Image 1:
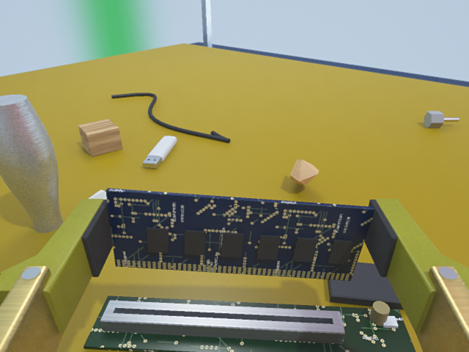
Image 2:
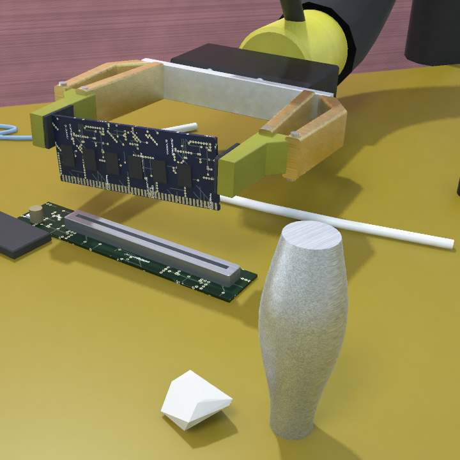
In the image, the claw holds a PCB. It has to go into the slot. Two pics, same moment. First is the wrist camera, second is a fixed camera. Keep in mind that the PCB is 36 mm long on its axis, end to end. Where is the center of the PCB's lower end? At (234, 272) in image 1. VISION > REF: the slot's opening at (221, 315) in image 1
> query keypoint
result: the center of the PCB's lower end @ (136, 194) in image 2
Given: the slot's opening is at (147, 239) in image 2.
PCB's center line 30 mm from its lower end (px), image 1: (241, 213)
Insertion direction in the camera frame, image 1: [0.00, 0.86, 0.50]
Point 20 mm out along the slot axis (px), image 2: (147, 205)
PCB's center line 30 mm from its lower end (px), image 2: (130, 137)
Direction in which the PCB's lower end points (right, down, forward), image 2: [0.03, 0.90, 0.44]
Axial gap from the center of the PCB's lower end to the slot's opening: 24.9 mm
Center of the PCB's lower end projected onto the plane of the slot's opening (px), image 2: (137, 237)
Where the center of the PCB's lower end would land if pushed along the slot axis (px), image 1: (235, 313)
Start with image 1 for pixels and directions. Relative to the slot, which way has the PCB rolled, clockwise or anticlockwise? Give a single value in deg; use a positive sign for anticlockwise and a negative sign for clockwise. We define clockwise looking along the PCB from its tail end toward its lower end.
3
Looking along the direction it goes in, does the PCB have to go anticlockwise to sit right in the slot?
No
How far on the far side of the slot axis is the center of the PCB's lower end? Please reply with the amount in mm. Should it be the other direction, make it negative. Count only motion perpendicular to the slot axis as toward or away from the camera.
0.7
